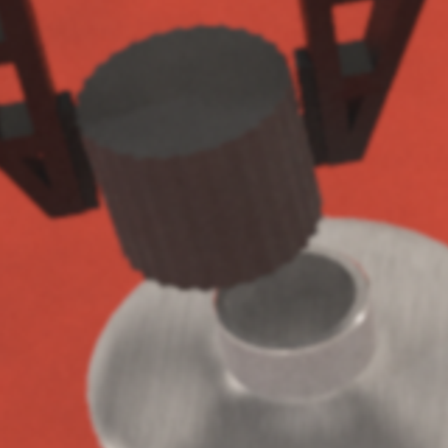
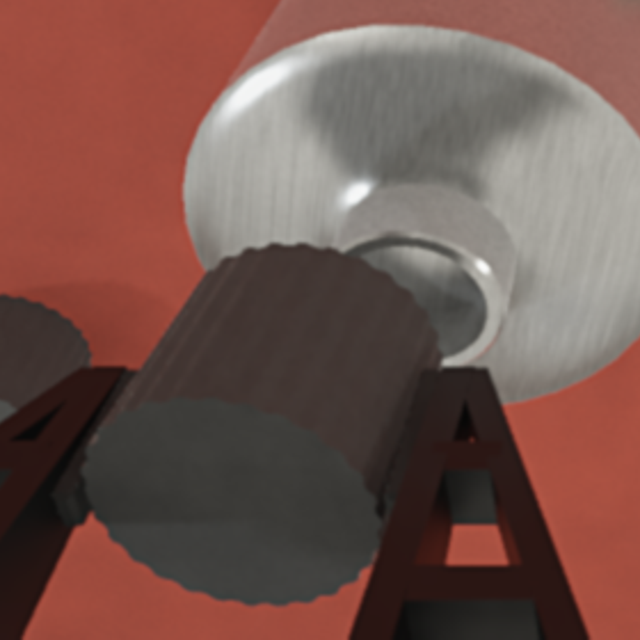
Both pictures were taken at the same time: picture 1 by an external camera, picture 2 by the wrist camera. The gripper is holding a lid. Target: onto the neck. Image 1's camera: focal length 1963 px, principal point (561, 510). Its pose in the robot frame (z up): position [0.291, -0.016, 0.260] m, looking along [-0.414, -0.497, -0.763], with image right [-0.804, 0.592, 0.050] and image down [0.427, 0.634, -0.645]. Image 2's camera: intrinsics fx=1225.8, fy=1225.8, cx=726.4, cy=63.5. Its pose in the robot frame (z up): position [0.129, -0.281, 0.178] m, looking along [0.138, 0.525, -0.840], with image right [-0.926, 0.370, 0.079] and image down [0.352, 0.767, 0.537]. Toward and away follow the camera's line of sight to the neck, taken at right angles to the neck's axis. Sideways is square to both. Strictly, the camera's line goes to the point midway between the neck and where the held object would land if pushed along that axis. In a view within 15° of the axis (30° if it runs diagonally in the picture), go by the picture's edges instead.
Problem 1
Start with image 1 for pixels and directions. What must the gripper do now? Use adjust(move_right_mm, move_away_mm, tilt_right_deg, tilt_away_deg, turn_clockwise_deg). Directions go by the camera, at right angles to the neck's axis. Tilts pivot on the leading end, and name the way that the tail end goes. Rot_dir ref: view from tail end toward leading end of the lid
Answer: adjust(7.4, -4.7, 3, -2, 0)
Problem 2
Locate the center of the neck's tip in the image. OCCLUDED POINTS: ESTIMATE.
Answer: (291, 295)
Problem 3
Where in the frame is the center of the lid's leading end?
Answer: (221, 222)
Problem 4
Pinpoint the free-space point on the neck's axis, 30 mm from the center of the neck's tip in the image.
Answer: (259, 127)
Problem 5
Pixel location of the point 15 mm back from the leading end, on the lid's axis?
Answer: (196, 134)
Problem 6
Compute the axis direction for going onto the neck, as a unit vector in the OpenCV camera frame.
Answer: [0.03, 0.64, 0.76]
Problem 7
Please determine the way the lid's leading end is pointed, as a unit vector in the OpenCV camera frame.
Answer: [0.10, 0.66, 0.75]
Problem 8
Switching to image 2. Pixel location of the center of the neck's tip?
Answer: (410, 306)
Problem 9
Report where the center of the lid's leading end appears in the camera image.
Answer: (316, 344)
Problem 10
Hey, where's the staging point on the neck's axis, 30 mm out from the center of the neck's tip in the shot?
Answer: (344, 515)
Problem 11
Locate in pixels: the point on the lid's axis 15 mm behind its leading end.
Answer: (263, 448)
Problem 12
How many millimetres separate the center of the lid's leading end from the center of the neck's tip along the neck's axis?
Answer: 11.4 mm
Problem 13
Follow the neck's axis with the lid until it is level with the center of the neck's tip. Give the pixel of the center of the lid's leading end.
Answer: (343, 275)
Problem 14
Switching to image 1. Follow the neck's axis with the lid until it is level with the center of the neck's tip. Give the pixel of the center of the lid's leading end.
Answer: (235, 283)
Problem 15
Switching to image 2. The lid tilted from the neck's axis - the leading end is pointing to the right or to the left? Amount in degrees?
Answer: 4.1° right
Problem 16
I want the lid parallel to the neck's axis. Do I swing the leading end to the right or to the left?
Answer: Left
